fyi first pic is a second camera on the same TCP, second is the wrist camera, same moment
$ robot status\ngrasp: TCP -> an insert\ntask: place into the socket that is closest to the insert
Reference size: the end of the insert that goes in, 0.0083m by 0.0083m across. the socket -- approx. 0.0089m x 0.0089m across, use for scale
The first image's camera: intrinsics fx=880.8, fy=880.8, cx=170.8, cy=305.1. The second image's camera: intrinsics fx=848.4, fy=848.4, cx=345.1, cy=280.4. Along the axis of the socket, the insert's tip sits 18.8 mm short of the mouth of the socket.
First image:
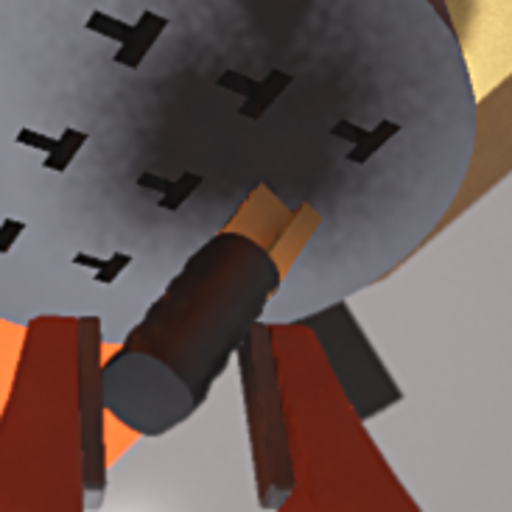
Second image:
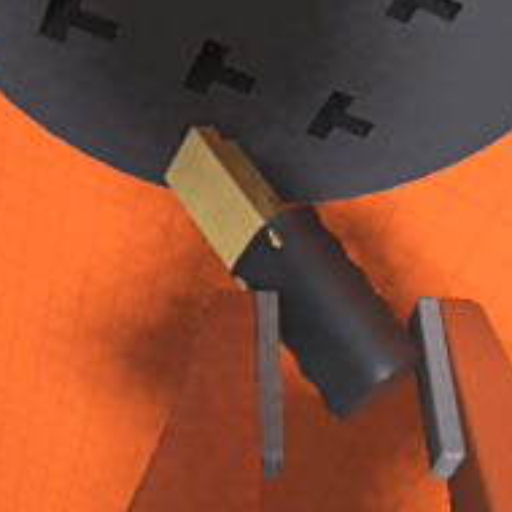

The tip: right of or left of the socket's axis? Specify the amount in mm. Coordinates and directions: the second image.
left, 2.6 mm

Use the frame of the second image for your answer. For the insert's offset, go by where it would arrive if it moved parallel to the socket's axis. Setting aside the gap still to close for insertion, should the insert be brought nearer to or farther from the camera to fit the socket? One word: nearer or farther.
farther

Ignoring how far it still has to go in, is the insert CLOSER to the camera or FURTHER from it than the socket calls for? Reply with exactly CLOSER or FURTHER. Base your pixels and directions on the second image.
CLOSER

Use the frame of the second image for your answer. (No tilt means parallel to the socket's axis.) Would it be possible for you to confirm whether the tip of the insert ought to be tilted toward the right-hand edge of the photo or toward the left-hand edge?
It ought to be tilted toward the right-hand edge.

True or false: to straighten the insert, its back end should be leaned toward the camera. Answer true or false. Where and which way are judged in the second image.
true
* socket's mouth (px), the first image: (248, 88)
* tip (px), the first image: (278, 210)
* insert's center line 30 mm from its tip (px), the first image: (172, 356)
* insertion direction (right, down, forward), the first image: [-0.05, -0.83, 0.55]
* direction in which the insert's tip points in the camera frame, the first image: [0.45, -0.57, 0.69]
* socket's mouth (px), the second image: (223, 75)
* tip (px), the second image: (204, 149)
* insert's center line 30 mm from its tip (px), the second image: (348, 343)
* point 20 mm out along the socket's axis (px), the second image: (226, 175)
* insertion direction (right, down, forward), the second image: [-0.11, -0.77, 0.63]
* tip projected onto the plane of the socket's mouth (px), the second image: (204, 55)
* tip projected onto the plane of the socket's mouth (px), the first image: (262, 106)

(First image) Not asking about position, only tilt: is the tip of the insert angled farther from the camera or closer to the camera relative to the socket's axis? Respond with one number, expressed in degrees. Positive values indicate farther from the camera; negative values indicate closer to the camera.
22

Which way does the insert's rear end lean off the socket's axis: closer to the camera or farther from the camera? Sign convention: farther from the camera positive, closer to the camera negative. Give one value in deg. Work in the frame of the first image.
-22
